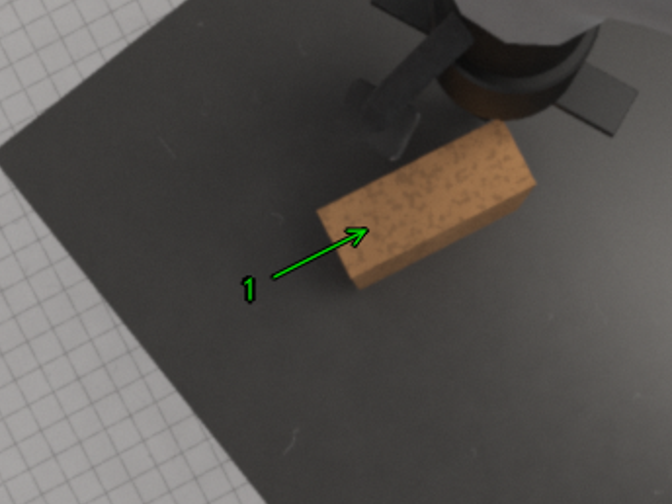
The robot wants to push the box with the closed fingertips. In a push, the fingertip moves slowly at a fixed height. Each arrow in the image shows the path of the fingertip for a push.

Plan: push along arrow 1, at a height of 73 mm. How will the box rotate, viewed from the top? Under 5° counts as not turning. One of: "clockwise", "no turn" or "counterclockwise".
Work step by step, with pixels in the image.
The push goes from (273, 277) to (364, 230).
In the image, it goes mostly right.
The center of mass is at (425, 210). Projected to the push's height, it's at (426, 200).
The push's line passes through the center of mass.
Pushing right, through the center of mass, slides it with almost no turn.
Answer: no turn
